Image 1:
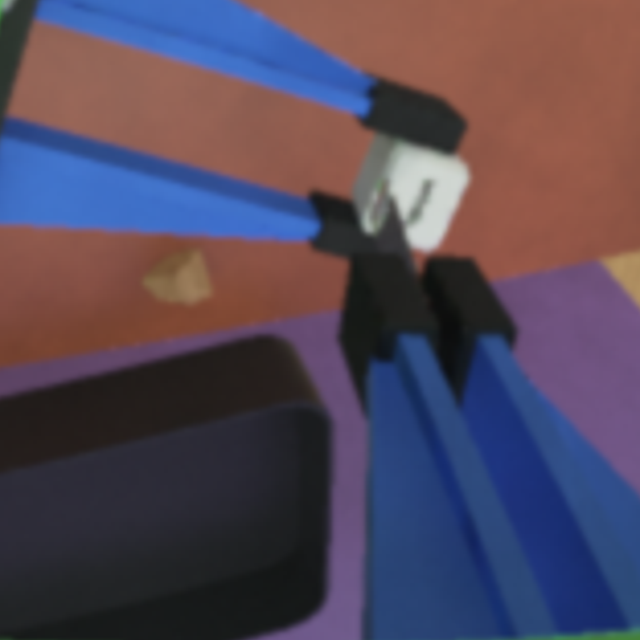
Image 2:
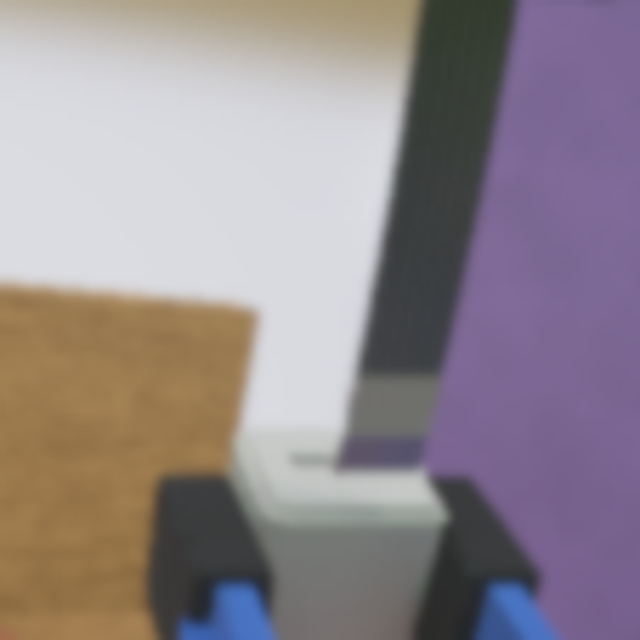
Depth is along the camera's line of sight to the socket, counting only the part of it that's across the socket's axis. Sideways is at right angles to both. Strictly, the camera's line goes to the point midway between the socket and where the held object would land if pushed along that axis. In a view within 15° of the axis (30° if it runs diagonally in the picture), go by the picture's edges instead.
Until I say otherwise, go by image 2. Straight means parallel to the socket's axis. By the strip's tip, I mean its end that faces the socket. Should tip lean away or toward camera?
toward
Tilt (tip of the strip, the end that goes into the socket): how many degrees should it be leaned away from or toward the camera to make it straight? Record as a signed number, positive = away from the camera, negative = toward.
-5°
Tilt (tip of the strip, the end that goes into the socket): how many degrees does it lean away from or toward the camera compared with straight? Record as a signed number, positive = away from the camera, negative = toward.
5°
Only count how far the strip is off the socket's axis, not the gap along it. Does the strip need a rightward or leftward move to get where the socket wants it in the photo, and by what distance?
Leftward, 3 mm
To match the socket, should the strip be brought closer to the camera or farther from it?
Farther
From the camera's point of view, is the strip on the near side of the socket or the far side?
The near side.
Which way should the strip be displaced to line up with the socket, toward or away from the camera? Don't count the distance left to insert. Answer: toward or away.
away
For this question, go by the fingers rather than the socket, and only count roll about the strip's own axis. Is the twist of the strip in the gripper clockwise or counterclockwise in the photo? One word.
clockwise
